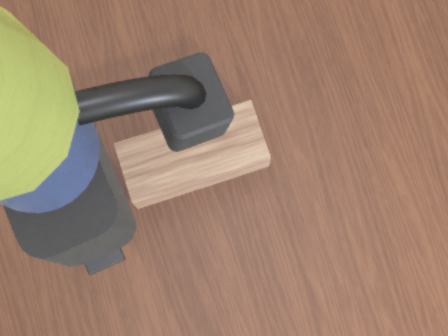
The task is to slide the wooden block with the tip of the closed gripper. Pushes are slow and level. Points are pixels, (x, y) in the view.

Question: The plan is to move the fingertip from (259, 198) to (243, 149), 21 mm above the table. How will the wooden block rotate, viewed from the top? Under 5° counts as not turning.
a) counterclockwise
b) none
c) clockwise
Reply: a
